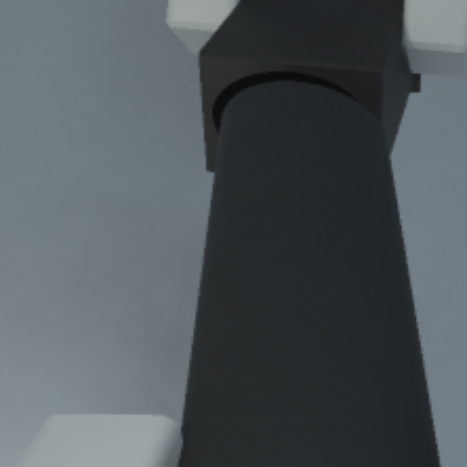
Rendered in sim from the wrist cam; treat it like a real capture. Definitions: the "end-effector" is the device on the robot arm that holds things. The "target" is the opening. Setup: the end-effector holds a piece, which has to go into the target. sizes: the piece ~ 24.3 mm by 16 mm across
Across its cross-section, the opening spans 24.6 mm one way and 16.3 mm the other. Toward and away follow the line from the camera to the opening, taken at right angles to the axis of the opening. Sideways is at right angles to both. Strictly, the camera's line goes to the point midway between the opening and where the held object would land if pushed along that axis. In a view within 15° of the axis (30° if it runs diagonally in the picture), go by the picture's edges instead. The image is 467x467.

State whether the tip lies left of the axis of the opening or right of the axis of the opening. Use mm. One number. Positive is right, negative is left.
3
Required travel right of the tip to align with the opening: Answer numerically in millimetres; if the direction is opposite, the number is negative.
-3
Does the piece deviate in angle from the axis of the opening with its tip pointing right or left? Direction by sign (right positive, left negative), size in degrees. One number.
-10
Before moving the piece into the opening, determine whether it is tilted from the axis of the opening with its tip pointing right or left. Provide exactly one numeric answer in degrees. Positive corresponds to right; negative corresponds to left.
-10
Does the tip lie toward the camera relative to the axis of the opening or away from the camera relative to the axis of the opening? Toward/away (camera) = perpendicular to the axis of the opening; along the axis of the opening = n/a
Toward
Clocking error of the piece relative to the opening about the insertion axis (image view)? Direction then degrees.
CW 14 deg
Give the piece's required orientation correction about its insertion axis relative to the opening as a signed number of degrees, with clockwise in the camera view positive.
-14°
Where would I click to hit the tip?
(306, 135)
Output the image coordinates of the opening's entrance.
(292, 122)
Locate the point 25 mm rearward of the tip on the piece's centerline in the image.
(307, 211)
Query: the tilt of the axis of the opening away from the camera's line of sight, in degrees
25
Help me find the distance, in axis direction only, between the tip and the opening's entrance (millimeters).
11
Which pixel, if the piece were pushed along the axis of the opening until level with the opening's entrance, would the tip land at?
(318, 108)
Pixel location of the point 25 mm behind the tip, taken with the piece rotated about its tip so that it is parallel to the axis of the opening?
(271, 209)
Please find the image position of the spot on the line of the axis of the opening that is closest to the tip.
(277, 149)
